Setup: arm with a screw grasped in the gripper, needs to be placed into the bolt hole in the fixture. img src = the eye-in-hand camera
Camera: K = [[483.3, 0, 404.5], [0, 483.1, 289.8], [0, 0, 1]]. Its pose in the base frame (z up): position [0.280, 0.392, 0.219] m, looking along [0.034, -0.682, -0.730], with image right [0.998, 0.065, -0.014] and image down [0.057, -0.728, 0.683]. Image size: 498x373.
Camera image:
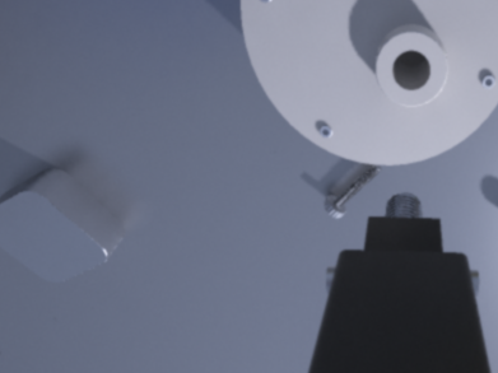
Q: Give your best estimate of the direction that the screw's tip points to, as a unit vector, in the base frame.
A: [0.00, 0.00, -1.00]

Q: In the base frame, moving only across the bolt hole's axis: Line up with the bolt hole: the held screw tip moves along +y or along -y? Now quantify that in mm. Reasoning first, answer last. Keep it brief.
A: Move right ≈ 1.5 mm, along [1.00, 0.05, 0.00]
Move to the far side ≈ -28.2 mm, along [0.05, -1.00, 0.00]
y: 1.5 × 0.05 + -28.2 × -1.0 = 28.3 mm
Answer: +y, 28.3 mm

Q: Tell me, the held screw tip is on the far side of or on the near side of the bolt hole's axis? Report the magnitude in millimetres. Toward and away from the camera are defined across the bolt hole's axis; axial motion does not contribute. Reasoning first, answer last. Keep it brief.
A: Tip at (403, 207), bolt hole at (411, 70)
Gap along the axis ≈ 43.4 mm
Pushed straight in, it lands at (405, 145)
Its miss has a component of 74.6 px to the far side
Scale that way ≈ 2.64 px/mm
Offset = 74.6 / 2.64 = 28.3 mm
Answer: Far side, 28.3 mm

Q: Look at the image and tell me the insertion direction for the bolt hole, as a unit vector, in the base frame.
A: [0.00, 0.00, -1.00]

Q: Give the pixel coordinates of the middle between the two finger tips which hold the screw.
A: (402, 289)

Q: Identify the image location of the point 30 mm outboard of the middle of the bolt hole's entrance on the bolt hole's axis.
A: (411, 105)

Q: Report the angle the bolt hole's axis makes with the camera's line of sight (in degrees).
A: 19 degrees

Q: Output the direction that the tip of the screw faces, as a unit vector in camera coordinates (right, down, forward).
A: [0.01, -0.68, 0.73]

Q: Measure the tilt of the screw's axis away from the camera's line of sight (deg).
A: 33 degrees

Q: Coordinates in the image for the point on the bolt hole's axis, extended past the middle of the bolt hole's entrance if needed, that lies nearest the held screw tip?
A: (410, 124)

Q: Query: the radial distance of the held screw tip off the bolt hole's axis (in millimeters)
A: 28.3 mm
